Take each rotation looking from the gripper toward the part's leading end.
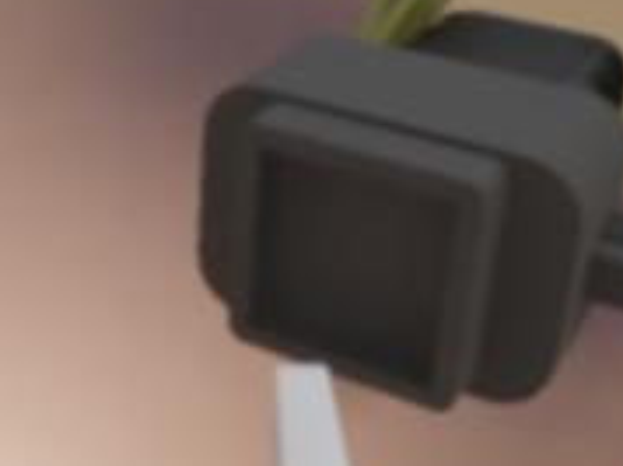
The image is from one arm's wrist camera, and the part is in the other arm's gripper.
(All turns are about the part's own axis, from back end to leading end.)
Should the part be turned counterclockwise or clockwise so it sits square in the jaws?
counterclockwise
